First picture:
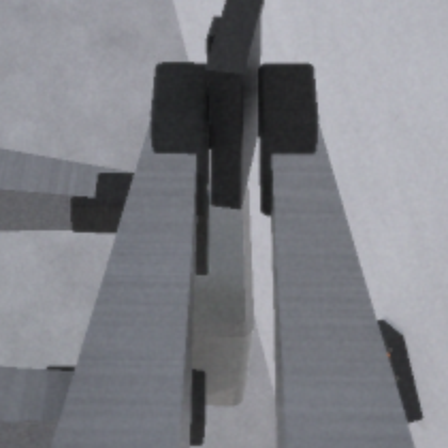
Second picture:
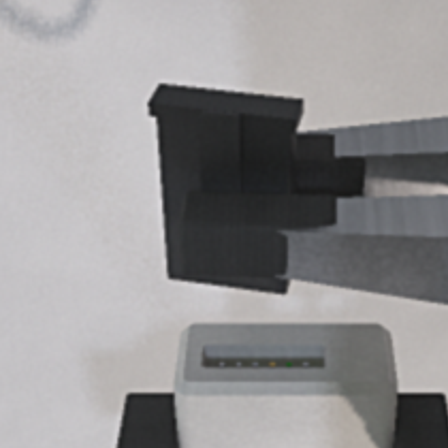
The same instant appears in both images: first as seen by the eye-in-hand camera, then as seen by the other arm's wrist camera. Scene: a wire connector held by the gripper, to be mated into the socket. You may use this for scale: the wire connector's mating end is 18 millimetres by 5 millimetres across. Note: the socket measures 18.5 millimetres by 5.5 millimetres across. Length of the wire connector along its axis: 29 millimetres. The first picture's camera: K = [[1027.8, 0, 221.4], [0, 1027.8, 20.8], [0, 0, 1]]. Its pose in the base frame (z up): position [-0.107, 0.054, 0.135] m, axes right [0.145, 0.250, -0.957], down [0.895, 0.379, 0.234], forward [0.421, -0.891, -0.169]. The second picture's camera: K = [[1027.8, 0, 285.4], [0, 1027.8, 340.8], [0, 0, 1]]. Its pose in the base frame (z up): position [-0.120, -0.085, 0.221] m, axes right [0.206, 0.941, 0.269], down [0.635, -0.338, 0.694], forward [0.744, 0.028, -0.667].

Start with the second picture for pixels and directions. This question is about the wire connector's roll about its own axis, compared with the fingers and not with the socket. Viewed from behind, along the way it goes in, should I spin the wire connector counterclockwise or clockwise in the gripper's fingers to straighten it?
counterclockwise
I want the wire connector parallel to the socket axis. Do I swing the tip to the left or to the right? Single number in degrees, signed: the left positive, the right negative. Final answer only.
-1
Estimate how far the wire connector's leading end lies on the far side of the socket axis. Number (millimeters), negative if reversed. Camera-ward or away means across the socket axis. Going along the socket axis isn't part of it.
7
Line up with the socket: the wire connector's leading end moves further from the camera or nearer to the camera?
nearer
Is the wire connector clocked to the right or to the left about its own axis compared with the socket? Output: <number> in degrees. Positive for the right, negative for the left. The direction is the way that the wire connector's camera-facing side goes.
-11
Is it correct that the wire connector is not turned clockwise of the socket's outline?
No
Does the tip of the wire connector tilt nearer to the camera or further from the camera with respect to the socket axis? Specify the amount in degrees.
4° further
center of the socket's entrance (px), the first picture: (193, 229)
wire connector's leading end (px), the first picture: (235, 167)
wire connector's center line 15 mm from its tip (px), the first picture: (236, 99)
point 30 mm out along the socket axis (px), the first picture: (202, 91)
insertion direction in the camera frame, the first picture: [-0.06, 0.80, 0.60]
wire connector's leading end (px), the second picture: (230, 278)
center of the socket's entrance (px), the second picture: (263, 356)
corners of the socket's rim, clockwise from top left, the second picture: (202, 344), (325, 344), (326, 367), (200, 367)
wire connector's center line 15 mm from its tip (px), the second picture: (228, 192)
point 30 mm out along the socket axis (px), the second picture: (260, 176)
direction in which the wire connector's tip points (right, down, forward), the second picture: [-0.02, 0.75, 0.66]
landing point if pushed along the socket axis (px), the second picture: (232, 330)
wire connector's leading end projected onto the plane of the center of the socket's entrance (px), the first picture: (231, 208)
